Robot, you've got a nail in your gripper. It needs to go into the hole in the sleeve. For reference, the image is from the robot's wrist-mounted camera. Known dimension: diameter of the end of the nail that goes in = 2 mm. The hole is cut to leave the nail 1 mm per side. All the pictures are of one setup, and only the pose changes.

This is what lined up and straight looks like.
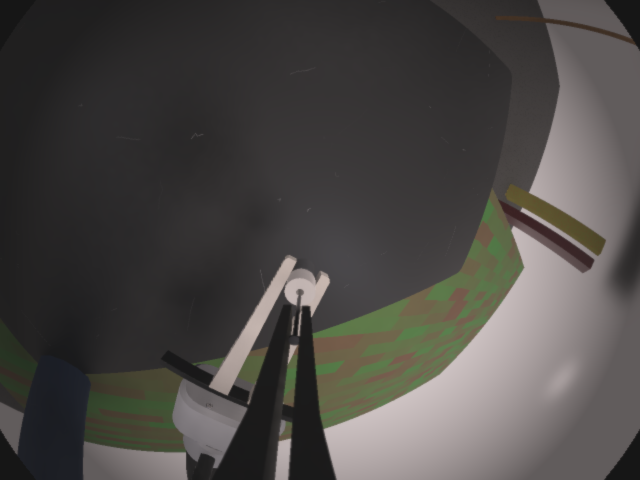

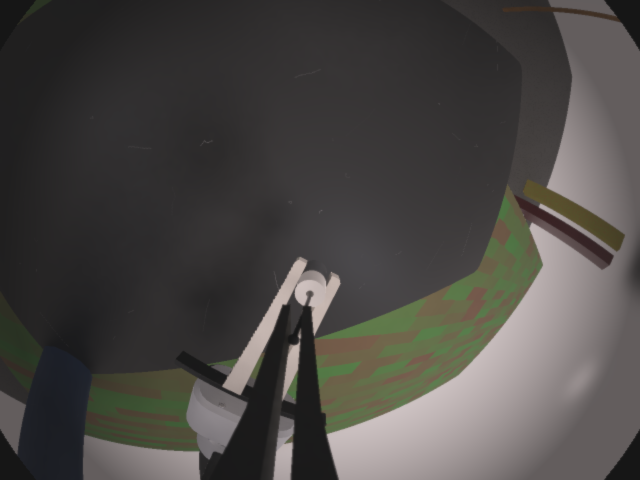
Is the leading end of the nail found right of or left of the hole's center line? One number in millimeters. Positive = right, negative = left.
0.3

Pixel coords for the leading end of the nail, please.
(310, 295)

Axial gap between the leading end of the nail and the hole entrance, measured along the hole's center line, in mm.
3.9 mm

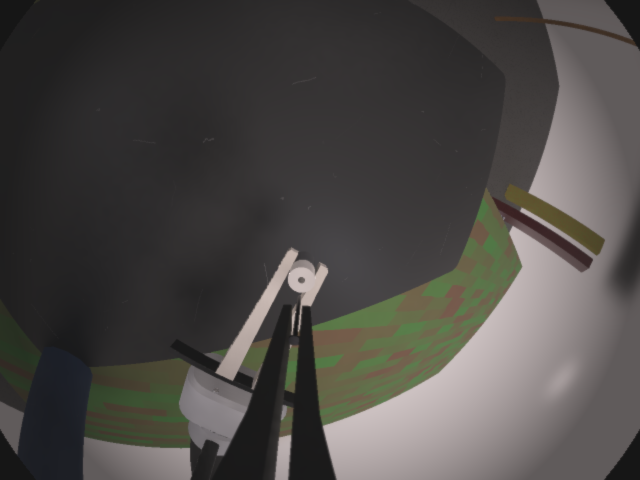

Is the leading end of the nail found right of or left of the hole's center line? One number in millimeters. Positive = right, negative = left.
0.0

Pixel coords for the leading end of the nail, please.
(299, 294)

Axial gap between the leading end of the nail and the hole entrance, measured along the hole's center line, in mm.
18.6 mm

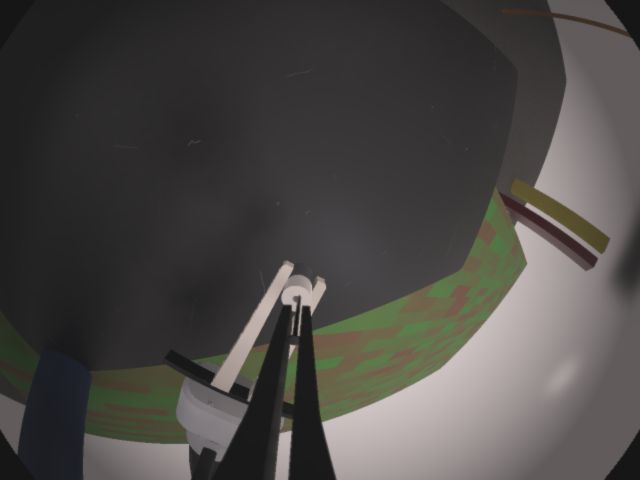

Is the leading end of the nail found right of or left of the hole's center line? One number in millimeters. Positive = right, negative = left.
1.4

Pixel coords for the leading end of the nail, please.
(299, 294)

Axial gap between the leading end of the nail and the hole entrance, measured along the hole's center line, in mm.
4.3 mm
